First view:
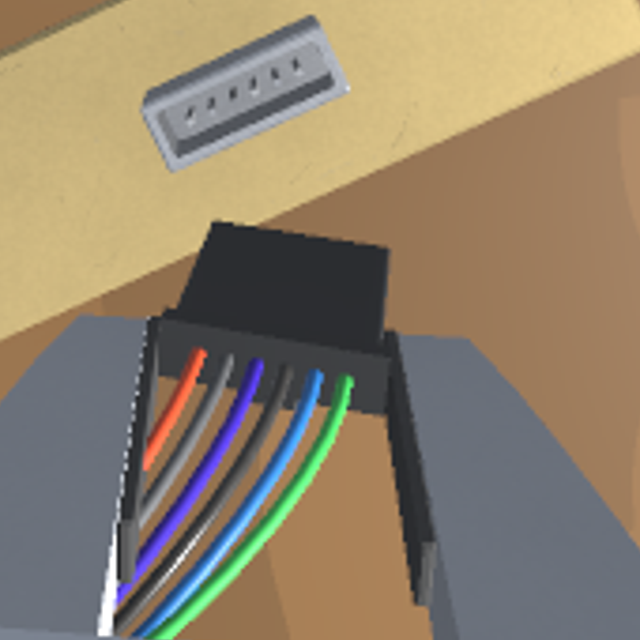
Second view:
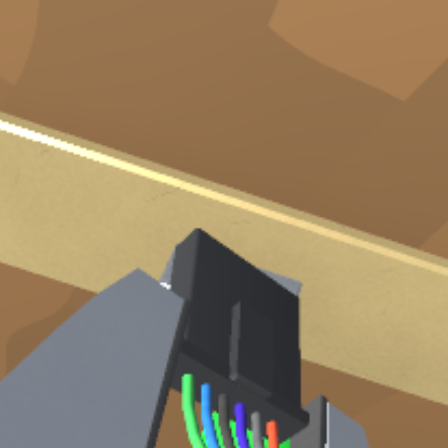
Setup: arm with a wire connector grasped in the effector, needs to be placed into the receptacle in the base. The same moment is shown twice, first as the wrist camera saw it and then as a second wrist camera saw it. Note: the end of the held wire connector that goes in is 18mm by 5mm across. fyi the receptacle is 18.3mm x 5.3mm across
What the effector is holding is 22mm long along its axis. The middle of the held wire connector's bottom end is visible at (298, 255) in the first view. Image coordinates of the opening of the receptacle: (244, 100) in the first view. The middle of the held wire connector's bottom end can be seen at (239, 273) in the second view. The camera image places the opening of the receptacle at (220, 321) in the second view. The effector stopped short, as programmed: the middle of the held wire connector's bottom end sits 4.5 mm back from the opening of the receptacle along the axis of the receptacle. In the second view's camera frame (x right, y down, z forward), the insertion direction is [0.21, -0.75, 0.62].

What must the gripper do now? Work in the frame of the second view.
Tilt the wire connector's tail end 12 degrees left and 5 degrees away from the camera, pivoting on its leading end. Twist it 31 degrees counterclockwise, as seen from its tail end. Move the wire connector 15.8 mm away from the camera. Then slide it straight in.

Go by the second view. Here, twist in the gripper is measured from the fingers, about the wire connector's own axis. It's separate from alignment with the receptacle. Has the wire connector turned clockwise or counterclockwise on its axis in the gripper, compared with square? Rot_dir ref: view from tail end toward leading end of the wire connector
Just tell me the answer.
clockwise
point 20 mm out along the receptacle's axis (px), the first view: (247, 141)
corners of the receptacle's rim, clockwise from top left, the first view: (154, 113), (314, 39), (336, 86), (175, 159)
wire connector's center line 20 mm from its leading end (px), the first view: (273, 356)
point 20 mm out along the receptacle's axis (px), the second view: (180, 425)
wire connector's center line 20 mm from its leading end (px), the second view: (232, 390)
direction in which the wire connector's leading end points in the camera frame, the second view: [-0.01, -0.76, 0.65]
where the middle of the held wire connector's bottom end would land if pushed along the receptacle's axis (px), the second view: (247, 251)
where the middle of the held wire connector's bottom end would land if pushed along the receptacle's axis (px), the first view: (295, 242)
